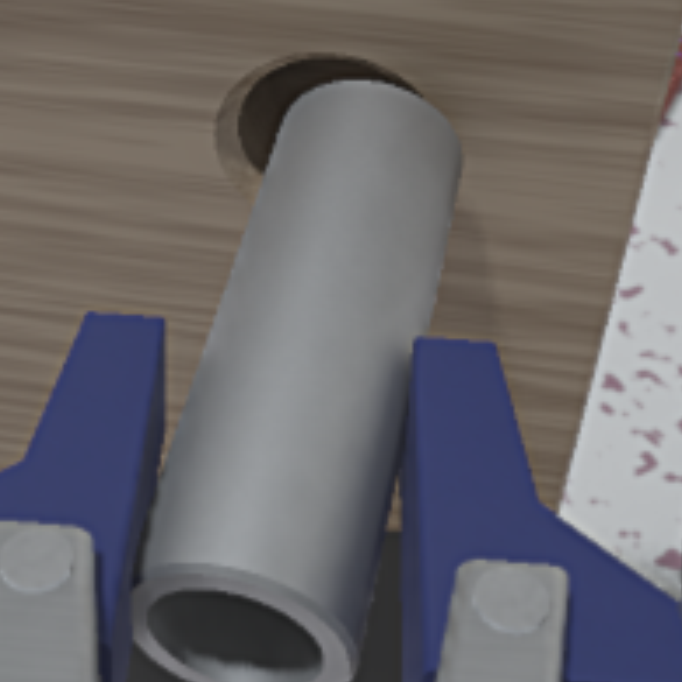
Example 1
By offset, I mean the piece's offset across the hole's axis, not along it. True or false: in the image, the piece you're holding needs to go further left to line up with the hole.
True
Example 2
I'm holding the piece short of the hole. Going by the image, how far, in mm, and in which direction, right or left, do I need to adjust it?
3.9 mm, left
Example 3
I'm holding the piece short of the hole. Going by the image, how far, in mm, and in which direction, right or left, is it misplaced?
3.9 mm, right
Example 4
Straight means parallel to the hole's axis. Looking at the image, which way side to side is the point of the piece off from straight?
Right
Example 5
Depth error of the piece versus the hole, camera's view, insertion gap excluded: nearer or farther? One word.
nearer
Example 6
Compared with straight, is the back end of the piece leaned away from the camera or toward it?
Away from the camera
